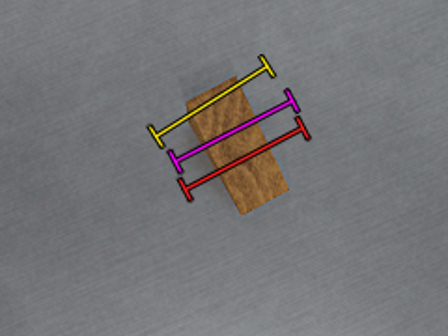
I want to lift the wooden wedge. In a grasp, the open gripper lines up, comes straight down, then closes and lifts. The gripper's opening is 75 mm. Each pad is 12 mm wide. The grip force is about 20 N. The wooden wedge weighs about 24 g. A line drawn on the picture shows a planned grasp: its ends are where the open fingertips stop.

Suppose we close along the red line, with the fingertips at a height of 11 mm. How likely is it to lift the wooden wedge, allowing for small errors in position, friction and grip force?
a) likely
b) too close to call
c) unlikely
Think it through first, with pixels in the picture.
Open fingertips: [185, 189] and [302, 128]
Way in: clear.
The fingers overlap it by 10 mm from their tips.
Width at the pads: 30 mm
Once gripped, the pads press on it head-on.
Weight: about 24 g
Center of mass: [230, 136], 14 mm horizontally from the middle of where it's gripped
The pads can hold that.
Answer: a
